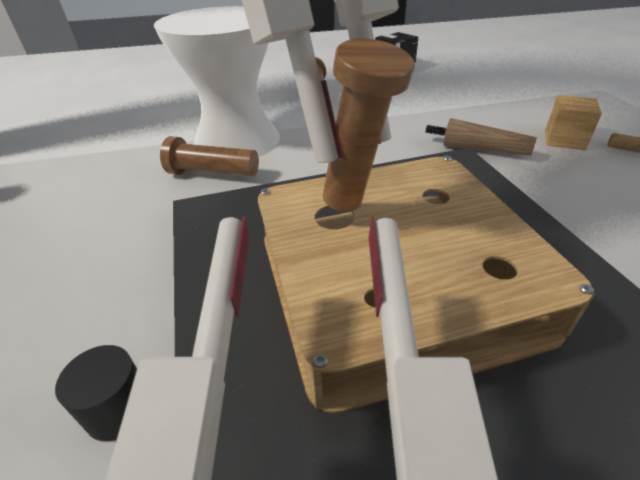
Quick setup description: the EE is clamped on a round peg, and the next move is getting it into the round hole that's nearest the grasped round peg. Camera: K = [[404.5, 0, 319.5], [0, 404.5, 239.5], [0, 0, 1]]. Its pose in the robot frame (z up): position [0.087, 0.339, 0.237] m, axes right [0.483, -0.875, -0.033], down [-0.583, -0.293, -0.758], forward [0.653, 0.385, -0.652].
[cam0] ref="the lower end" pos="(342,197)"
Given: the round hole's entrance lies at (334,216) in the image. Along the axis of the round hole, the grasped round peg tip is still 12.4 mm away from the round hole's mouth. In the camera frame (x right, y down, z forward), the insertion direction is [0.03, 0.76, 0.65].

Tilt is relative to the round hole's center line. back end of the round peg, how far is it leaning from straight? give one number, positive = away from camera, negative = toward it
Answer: -8°

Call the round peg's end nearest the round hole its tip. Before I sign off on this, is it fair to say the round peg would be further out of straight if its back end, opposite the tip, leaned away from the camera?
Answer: No

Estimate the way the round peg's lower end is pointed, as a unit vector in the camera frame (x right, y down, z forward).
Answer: [-0.13, 0.65, 0.75]

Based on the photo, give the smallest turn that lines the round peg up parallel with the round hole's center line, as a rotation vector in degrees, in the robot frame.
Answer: [-12, 3, 0]

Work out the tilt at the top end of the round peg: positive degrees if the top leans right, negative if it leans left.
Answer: +10°

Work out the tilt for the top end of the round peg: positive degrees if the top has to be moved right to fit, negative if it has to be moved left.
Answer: -10°

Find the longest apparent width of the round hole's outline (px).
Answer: 40

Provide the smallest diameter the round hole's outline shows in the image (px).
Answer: 24

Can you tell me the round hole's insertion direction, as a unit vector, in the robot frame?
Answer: [0.00, 0.00, -1.00]

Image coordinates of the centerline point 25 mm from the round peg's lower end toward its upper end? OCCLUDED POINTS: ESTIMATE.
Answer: (351,158)

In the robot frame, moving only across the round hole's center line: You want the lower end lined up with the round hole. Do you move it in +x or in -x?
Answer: -x

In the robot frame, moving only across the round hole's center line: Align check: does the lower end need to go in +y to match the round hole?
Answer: yes

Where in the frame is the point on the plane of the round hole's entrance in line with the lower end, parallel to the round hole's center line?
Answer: (342,216)
